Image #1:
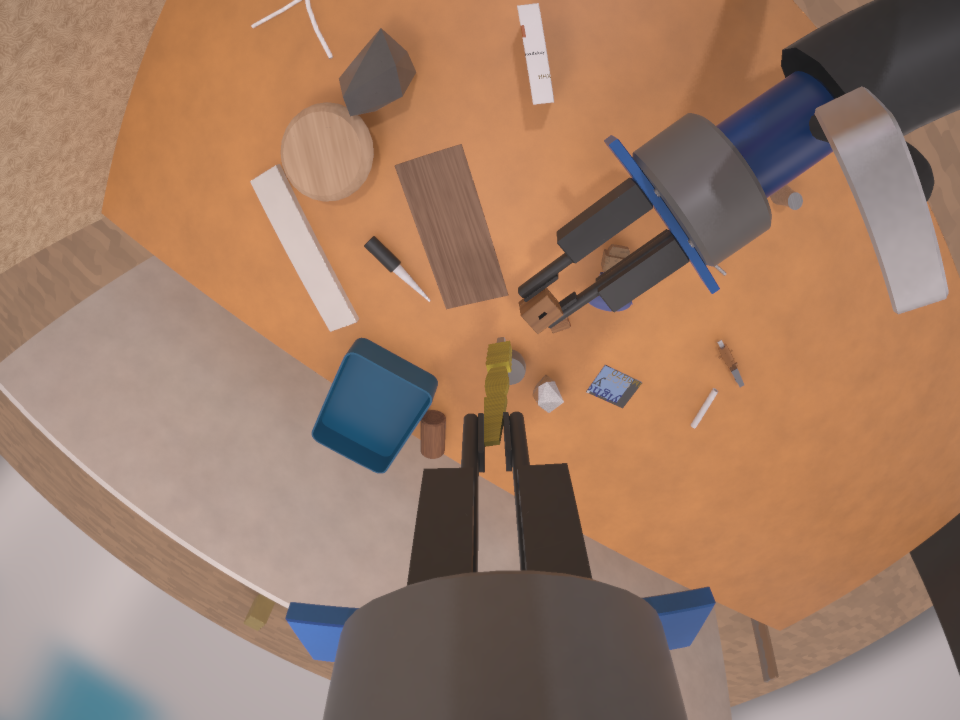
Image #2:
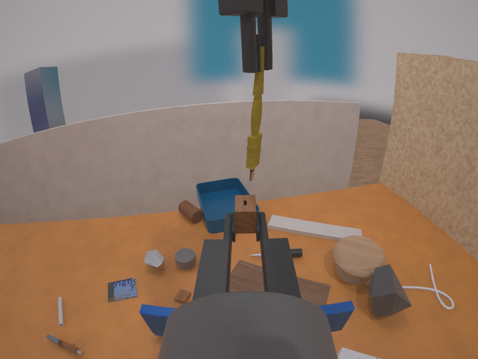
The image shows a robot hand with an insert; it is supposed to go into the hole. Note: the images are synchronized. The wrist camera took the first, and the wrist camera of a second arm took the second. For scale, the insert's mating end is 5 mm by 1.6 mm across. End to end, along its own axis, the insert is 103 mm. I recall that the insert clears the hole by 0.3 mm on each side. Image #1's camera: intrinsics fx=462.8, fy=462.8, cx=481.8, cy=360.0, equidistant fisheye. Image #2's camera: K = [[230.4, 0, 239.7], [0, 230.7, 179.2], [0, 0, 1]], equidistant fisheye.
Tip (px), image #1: [500, 338]
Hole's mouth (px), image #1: [542, 315]
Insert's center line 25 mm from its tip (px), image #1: [499, 356]
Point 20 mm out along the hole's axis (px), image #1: [546, 329]
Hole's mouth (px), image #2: [245, 202]
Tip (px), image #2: [251, 180]
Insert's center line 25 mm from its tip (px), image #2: [253, 153]
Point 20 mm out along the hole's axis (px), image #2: [244, 180]
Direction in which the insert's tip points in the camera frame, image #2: [-0.04, 0.82, 0.56]
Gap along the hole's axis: 1.7 mm
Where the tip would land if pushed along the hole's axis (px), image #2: [251, 182]
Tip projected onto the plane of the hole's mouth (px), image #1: [500, 336]
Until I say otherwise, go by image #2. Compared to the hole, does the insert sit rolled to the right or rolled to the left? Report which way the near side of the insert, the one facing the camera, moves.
Left
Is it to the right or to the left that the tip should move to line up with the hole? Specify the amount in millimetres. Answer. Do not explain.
4.9 mm left
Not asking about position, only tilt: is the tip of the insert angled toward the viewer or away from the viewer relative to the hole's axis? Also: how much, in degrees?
0.7° toward
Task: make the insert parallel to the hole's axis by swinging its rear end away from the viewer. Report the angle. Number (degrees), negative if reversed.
-0.7
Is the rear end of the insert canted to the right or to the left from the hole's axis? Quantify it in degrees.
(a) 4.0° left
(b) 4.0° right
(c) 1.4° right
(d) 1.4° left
b
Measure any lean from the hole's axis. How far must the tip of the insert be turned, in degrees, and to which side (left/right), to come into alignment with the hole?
4.0 degrees, right
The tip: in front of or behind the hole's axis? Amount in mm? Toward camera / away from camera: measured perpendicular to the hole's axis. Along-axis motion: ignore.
26.0 mm behind
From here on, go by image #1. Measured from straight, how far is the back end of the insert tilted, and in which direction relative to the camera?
3.1°, toward the camera
